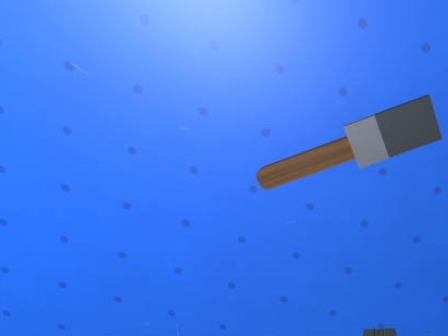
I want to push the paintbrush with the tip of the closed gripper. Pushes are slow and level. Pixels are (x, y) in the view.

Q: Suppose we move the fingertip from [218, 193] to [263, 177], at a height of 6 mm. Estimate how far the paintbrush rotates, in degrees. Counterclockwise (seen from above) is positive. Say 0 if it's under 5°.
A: 0
